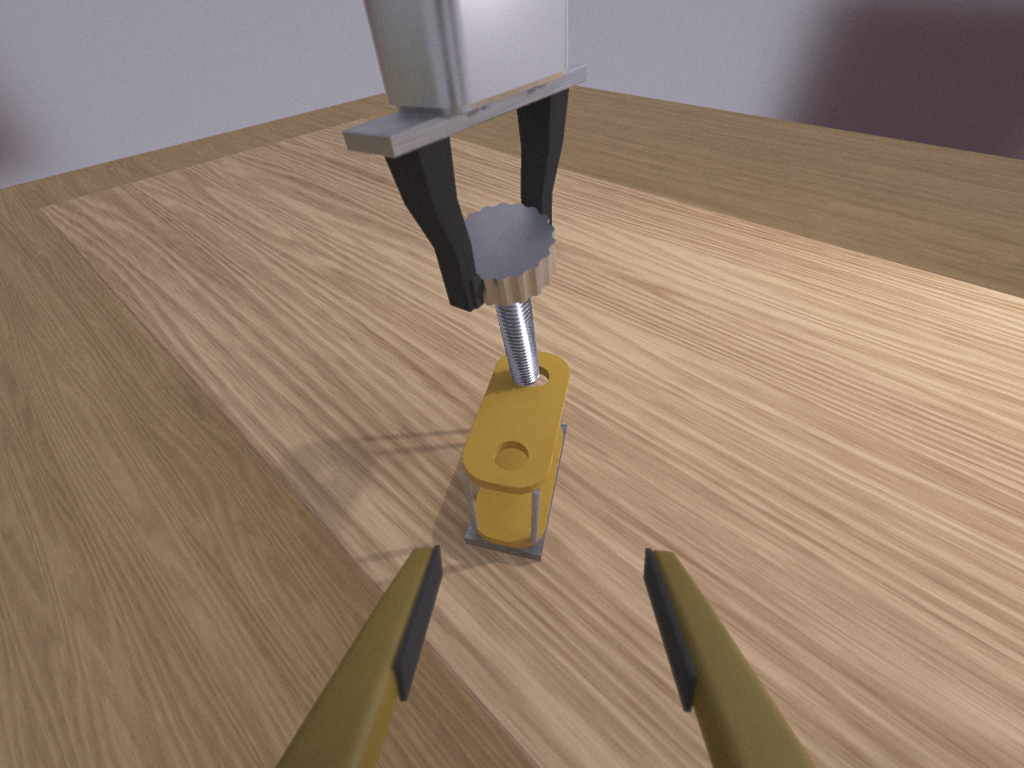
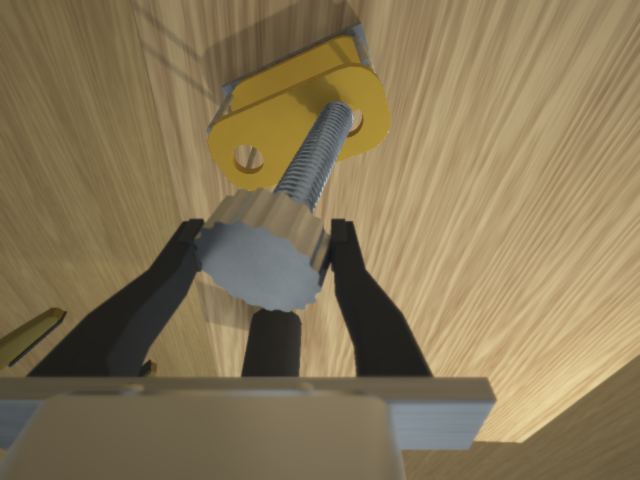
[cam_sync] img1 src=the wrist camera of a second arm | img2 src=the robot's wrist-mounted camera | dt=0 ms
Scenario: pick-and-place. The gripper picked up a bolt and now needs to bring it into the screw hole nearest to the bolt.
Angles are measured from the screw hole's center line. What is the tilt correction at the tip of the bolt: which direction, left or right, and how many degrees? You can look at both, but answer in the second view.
Left, 16°
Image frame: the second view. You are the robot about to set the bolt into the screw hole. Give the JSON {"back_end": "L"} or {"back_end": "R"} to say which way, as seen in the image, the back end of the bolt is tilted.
{"back_end": "L"}
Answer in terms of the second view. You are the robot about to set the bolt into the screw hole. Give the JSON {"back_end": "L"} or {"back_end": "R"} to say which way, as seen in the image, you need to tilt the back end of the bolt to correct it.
{"back_end": "R"}
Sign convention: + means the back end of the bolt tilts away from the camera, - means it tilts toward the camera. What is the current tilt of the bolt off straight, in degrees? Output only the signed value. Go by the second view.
+2
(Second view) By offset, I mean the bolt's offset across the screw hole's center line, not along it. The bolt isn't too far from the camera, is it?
No, it isn't.
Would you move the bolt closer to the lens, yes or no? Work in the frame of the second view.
No
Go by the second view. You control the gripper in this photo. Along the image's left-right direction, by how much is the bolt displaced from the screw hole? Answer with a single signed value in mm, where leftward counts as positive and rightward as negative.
+4.3 mm
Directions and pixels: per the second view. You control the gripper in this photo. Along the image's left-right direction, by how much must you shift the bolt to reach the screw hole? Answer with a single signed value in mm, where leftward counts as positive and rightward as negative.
-4.3 mm
